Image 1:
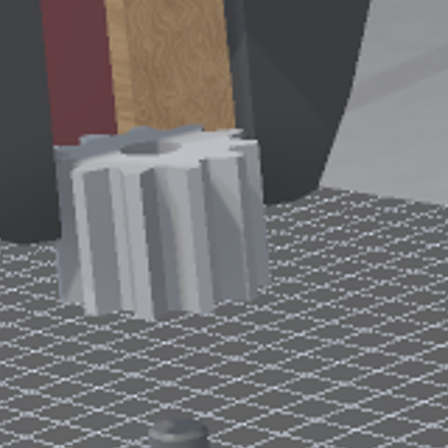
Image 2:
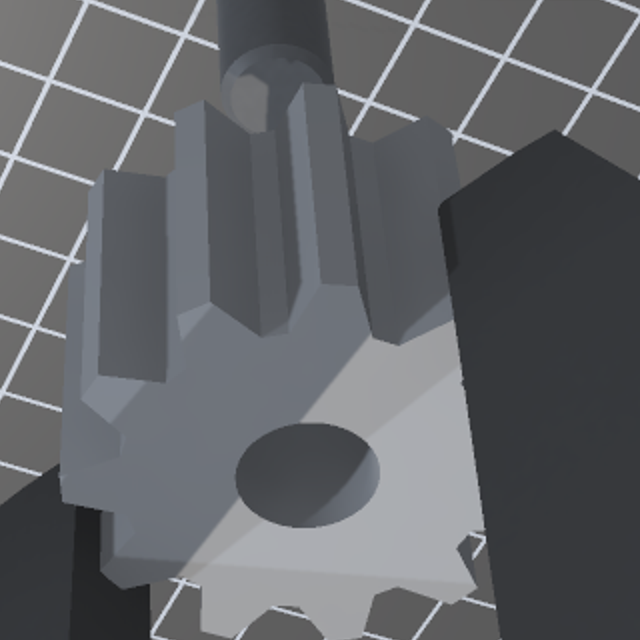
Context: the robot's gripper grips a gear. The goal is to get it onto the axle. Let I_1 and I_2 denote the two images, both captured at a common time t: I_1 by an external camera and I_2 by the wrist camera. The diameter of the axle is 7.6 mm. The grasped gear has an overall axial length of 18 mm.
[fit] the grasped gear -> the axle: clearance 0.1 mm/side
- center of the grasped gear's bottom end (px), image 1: (164, 288)
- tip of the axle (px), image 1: (177, 426)
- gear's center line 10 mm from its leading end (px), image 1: (156, 211)
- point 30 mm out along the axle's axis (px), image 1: (155, 195)
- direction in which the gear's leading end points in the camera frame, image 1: [0.11, 0.99, 0.10]
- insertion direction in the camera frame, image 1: [0.11, 0.99, 0.10]
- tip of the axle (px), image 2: (278, 97)
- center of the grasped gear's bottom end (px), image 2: (292, 267)
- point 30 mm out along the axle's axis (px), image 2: (302, 401)
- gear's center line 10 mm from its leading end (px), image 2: (300, 377)
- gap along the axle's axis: 18.0 mm
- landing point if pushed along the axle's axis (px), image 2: (278, 98)
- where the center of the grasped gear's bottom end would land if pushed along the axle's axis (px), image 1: (177, 426)
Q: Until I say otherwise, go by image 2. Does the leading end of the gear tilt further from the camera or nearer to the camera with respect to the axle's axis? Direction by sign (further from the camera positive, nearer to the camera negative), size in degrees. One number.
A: 0
